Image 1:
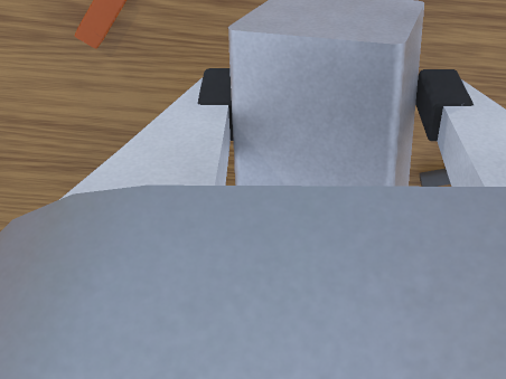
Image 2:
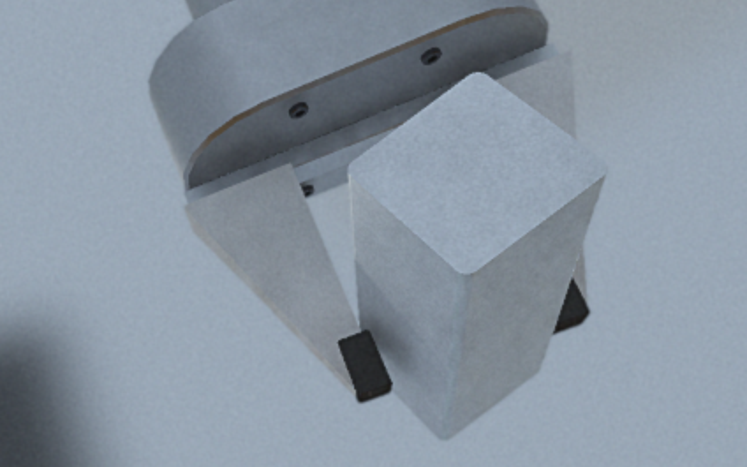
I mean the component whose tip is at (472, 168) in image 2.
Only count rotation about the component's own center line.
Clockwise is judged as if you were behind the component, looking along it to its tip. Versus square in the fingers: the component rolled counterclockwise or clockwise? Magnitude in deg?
Clockwise, 18 deg

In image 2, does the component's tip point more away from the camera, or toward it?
Toward
